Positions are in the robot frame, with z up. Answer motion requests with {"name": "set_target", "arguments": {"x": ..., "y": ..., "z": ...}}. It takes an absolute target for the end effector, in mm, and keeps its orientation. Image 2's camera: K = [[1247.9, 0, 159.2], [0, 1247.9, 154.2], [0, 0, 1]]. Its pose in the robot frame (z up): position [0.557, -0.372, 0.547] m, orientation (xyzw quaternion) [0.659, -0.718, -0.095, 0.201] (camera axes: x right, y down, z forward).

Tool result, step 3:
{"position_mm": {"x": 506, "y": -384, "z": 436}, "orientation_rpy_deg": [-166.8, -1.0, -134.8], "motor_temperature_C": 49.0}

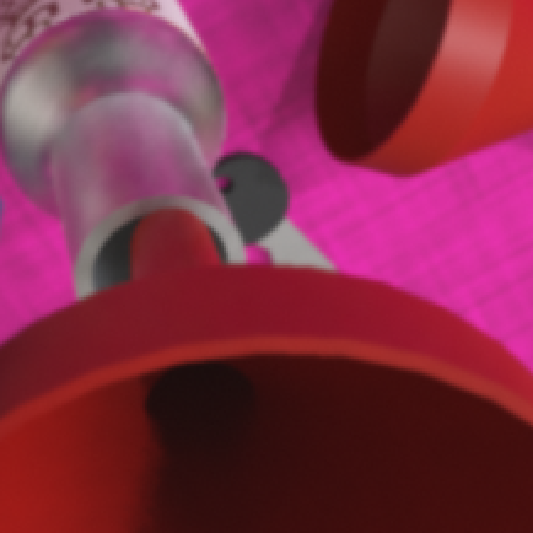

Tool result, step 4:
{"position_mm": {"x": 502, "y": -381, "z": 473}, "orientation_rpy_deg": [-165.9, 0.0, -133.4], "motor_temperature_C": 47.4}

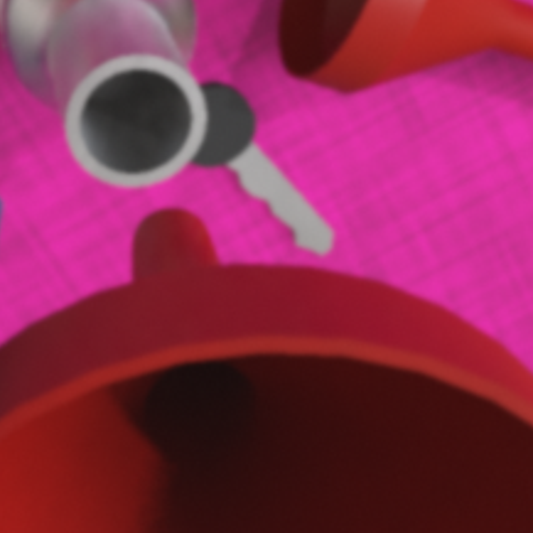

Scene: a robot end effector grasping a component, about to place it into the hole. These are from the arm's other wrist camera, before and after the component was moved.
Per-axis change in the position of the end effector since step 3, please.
{"x": -4, "y": 3, "z": 37}
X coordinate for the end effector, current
502 mm
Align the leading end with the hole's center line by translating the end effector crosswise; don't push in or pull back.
{"name": "set_target", "arguments": {"x": 501, "y": -383, "z": 473}}
